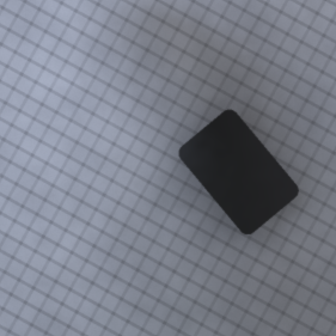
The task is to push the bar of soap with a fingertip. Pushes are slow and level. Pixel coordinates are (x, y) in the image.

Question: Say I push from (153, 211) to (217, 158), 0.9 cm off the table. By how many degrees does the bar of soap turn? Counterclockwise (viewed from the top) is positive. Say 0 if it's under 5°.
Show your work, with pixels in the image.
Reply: In the image, it goes mostly right.
The center of mass is at (239, 172).
The push's line passes above the center of mass.
Pushing right, above the center of mass, turns it clockwise.
Answer: -23
